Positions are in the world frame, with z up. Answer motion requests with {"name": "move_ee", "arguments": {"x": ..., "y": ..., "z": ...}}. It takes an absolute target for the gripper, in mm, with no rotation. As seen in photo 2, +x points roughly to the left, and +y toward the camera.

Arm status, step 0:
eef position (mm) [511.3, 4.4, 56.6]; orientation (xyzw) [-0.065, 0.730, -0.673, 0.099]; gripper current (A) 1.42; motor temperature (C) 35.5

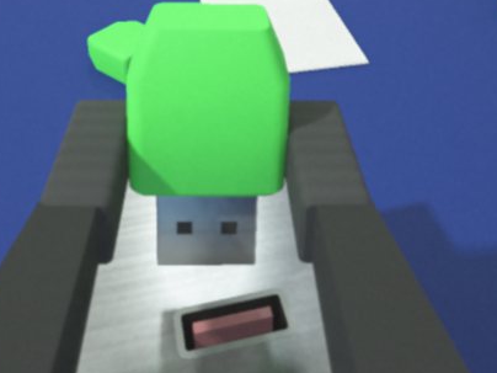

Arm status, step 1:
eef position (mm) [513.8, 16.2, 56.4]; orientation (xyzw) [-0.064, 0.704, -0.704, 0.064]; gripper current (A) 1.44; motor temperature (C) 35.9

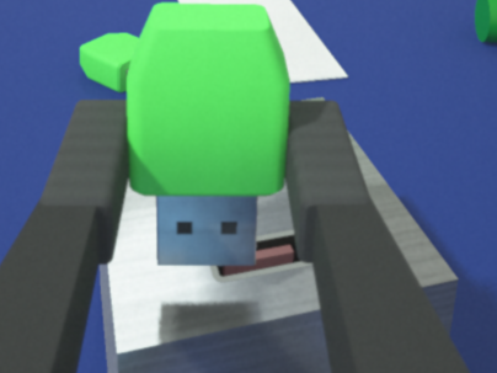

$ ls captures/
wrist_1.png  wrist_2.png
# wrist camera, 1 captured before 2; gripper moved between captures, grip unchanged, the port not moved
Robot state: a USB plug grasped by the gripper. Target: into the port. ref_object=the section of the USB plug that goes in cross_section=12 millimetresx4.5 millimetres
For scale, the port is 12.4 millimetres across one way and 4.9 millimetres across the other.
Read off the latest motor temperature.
35.9 C
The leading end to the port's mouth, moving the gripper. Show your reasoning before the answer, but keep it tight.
Now at [513.8, 16.2, 56.4]
Move by [-6.3, -6.1, -4.8]
x: 513.8 - 6.3 = 507.5
y: 16.2 - 6.1 = 10.1
z: 56.4 - 4.8 = 51.6
Answer: {"name": "move_ee", "arguments": {"x": 507.5, "y": 10.1, "z": 51.6}}
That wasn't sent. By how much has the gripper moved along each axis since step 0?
[2.5, 11.8, -0.2]
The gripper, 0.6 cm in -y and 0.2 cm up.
{"name": "move_ee", "arguments": {"x": 513.8, "y": 10.2, "z": 58.4}}
